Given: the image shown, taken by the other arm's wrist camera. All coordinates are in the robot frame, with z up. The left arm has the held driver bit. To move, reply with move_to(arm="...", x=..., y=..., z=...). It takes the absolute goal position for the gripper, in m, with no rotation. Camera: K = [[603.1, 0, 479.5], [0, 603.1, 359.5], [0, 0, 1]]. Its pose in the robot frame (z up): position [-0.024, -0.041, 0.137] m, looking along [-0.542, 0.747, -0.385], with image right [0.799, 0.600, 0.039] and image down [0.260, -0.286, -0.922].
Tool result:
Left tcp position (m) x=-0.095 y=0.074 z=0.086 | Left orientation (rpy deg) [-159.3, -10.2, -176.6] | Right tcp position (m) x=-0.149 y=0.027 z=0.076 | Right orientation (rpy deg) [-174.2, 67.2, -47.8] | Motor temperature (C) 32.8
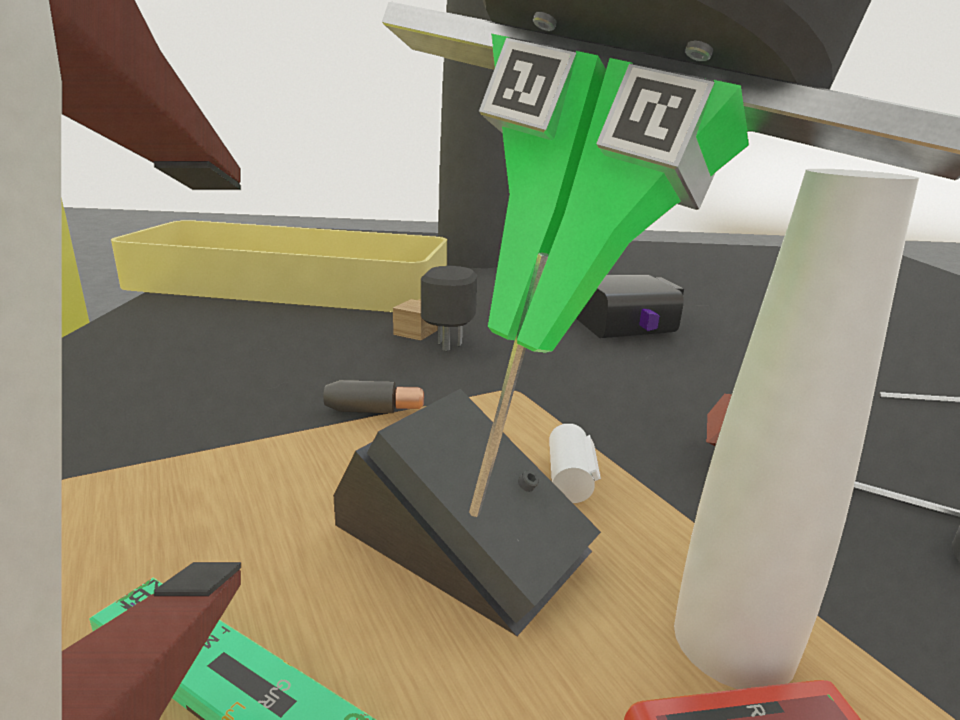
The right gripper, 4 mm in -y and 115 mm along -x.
move_to(arm="right", x=-0.264, y=0.023, z=0.076)

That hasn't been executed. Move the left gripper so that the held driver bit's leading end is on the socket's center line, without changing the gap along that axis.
move_to(arm="left", x=-0.094, y=0.107, z=0.085)
